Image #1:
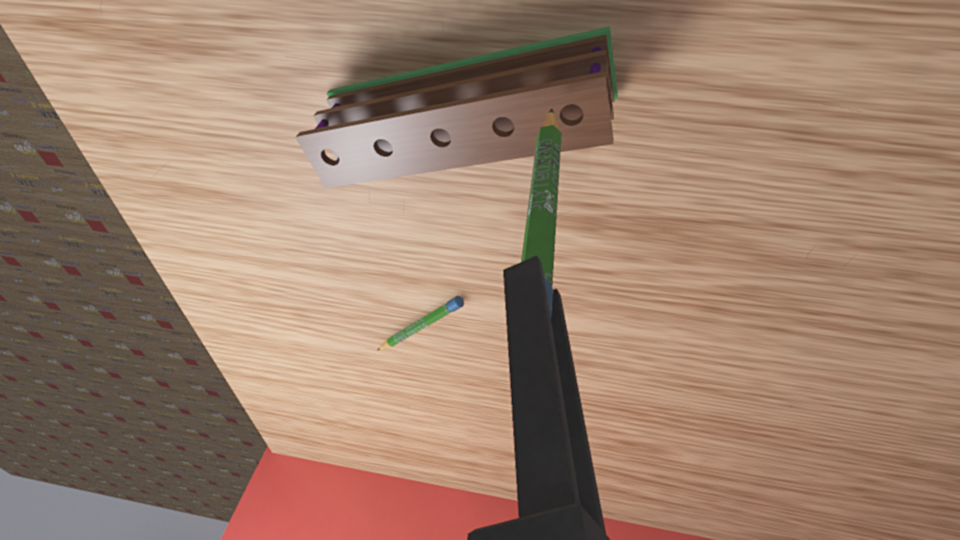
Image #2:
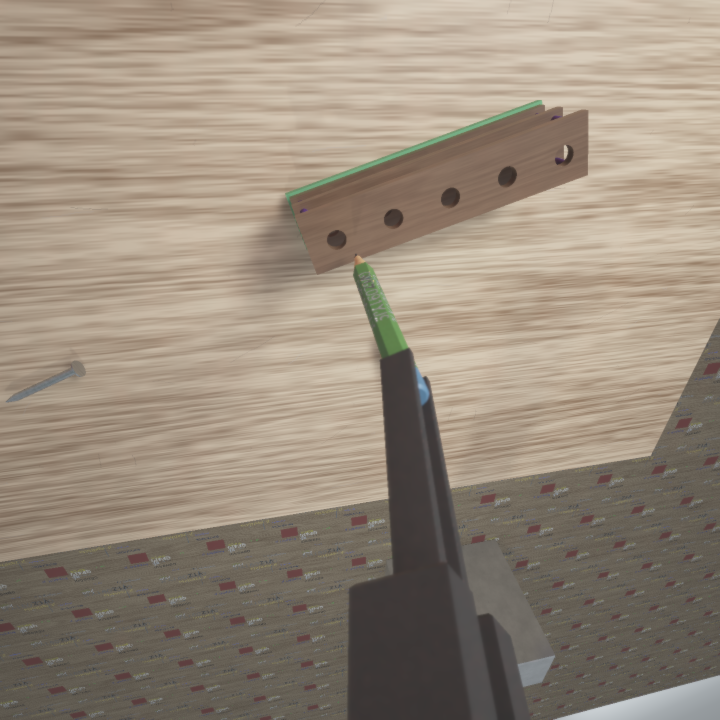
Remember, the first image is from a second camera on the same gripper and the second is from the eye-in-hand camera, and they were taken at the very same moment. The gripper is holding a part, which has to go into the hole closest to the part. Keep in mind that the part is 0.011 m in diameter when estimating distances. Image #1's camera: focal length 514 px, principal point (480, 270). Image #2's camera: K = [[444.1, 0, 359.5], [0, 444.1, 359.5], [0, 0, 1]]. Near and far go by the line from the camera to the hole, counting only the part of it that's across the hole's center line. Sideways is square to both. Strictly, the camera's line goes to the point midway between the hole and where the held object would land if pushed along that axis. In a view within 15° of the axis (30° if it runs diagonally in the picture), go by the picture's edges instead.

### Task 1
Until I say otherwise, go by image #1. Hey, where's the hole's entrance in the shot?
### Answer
(571, 115)

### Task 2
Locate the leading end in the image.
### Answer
(551, 109)

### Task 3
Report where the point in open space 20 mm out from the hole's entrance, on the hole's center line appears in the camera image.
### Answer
(568, 136)

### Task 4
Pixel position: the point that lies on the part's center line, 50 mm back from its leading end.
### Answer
(546, 168)

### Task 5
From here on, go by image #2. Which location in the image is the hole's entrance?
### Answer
(336, 240)

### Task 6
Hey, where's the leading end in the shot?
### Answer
(355, 254)

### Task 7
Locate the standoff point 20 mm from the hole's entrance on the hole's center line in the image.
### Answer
(342, 251)

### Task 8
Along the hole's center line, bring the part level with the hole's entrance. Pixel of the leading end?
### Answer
(353, 249)

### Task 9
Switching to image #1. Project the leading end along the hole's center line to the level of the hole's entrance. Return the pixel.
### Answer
(553, 101)

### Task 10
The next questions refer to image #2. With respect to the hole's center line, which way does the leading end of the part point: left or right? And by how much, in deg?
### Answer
right, 3°

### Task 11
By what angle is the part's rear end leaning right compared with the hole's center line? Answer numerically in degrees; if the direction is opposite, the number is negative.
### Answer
-3

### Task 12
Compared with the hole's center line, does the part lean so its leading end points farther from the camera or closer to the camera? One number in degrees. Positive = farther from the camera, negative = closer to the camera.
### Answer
0

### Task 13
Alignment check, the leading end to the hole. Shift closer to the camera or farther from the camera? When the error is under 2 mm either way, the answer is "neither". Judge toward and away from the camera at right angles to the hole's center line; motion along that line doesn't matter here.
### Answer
closer

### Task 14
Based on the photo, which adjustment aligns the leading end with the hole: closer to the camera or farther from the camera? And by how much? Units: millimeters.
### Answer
closer, 10 mm

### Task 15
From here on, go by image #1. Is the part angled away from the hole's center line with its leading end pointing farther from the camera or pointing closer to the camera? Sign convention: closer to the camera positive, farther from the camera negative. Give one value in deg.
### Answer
-2

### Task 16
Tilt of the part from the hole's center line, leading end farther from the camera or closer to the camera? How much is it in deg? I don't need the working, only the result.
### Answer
farther, 2°
